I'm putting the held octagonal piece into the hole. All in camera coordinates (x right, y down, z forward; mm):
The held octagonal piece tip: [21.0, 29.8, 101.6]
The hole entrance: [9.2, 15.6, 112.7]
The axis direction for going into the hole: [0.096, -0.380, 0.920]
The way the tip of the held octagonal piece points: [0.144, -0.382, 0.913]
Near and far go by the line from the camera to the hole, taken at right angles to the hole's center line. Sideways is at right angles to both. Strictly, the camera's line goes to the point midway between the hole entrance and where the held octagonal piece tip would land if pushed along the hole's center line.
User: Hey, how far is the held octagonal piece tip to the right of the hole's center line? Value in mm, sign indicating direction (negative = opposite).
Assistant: 12.3
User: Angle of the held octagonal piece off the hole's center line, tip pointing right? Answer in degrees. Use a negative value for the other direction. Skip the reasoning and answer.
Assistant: 3
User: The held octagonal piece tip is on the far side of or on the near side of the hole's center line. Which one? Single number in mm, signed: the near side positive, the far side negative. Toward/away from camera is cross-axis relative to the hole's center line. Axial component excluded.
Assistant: -10.2
